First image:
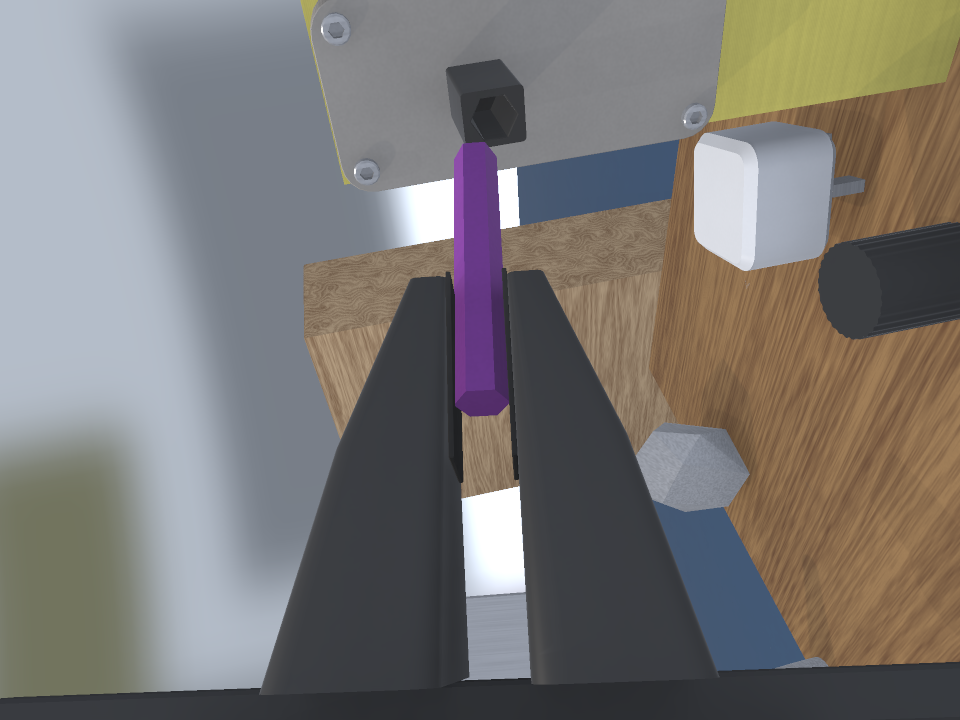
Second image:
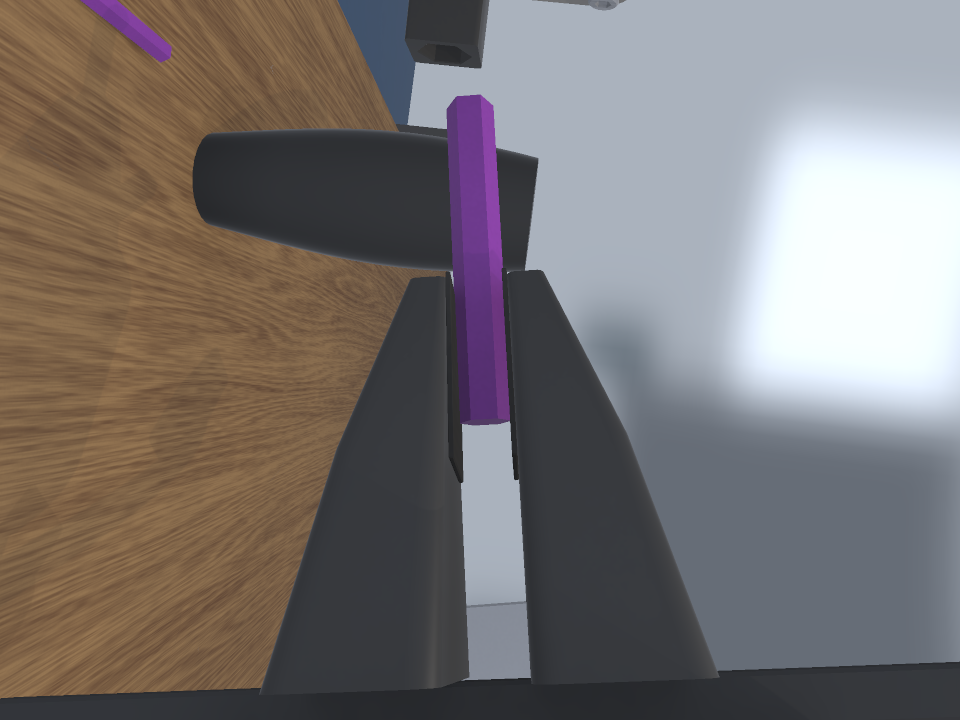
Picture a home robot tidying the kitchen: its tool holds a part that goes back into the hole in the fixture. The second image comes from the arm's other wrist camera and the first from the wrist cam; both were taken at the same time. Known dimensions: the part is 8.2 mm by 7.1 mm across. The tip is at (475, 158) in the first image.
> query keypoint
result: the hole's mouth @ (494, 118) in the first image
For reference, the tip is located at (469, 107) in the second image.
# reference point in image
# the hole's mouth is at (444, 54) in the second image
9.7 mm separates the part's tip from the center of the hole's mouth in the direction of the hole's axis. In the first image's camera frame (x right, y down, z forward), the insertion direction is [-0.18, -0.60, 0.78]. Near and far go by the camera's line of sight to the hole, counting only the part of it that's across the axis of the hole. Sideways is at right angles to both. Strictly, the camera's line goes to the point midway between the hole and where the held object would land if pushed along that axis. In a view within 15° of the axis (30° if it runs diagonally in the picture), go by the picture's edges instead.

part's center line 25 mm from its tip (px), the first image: (477, 253)
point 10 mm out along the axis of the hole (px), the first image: (504, 135)
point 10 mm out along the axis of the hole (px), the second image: (438, 111)
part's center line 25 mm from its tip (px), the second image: (476, 243)
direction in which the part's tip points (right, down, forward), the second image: [-0.05, -0.98, 0.22]
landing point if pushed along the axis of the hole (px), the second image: (476, 49)
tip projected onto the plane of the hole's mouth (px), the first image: (466, 140)
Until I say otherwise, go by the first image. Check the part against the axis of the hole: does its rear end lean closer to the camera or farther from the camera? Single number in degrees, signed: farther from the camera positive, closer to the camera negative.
12
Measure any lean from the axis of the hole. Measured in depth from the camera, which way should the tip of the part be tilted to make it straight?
Away from the camera
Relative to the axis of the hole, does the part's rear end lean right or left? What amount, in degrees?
16° left
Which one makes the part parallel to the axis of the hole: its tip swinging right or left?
left
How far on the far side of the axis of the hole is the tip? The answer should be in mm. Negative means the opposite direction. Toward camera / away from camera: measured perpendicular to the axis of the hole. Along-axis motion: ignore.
1
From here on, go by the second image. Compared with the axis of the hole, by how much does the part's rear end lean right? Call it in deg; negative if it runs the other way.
8
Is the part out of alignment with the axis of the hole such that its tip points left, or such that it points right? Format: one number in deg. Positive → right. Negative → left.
-8
